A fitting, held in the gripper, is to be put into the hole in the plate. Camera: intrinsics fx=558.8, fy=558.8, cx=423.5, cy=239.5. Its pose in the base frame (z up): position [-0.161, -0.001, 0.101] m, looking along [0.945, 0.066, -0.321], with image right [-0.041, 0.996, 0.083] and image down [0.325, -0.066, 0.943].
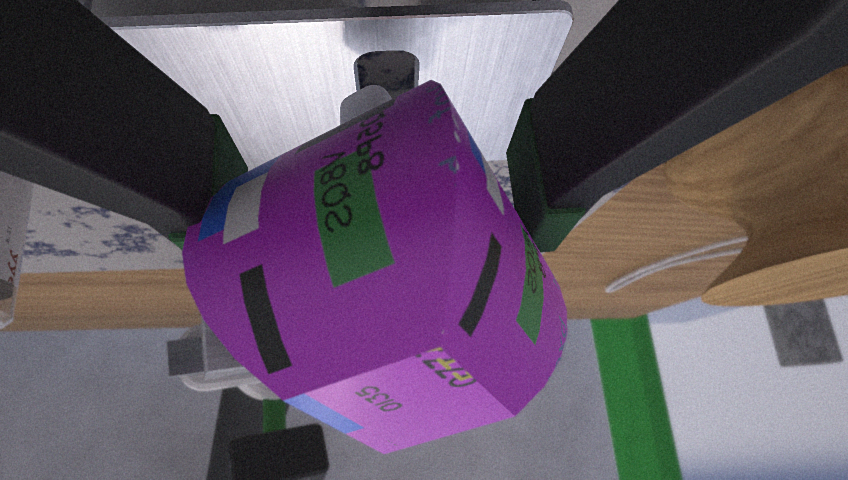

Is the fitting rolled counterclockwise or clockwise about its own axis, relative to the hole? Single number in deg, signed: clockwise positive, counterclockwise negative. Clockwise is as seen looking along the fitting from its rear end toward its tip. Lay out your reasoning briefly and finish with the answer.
Across its tip, its midline runs from (364, 137) to (405, 117)
Matched to the hole, that would run from (361, 128) to (408, 126)
So it's rolled about 28° counterclockwise
Answer: -28

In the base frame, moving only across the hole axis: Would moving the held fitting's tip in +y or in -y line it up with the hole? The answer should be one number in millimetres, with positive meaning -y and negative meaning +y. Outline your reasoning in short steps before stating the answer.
Move right ≈ 1.4 mm, along [-0.02, 1.00, 0.00]
Move away from the camera ≈ 3.3 mm, along [1.00, 0.02, 0.00]
y: 1.4 × 1.0 + 3.3 × 0.02 = 1.5 mm
Answer: -1.5

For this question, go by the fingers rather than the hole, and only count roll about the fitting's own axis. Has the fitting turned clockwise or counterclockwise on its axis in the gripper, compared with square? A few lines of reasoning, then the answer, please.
Across its tip, its midline runs from (364, 137) to (405, 117)
Square in the fingers, that would run from (361, 128) to (408, 126)
So it's rolled about 28° counterclockwise
Answer: counterclockwise

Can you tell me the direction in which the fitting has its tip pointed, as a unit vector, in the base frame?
[0.36, 0.00, -0.93]

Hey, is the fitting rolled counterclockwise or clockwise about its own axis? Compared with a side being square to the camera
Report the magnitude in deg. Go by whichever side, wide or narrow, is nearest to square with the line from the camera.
counterclockwise, 27°

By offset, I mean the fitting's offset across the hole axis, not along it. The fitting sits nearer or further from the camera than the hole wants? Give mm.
Nearer, 3.3 mm.

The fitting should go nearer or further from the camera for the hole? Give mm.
Further, 3.3 mm.

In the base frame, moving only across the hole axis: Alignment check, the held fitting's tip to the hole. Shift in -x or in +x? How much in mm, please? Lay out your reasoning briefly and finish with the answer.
Move right ≈ 1.4 mm, along [-0.02, 1.00, 0.00]
Move away from the camera ≈ 3.3 mm, along [1.00, 0.02, 0.00]
x: 1.4 × -0.02 + 3.3 × 1.0 = 3.3 mm
Answer: +x, 3.3 mm

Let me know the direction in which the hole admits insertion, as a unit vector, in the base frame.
[0.00, 0.00, -1.00]

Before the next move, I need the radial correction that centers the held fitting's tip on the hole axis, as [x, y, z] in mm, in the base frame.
[3.3, 1.4, 0.0]

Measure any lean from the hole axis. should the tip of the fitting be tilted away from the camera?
no

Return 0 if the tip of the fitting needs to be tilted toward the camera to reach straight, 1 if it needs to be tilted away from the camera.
0

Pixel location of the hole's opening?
(387, 88)

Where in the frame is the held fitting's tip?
(384, 127)

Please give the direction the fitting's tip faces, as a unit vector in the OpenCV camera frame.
[-0.10, -0.76, 0.64]

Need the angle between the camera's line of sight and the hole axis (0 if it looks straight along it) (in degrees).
56°

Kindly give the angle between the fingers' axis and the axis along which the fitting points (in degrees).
70°

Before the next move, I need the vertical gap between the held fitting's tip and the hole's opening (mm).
13.5 mm

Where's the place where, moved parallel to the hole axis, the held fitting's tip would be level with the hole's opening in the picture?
(381, 80)

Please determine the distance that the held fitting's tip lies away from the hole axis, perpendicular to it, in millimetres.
3.6 mm
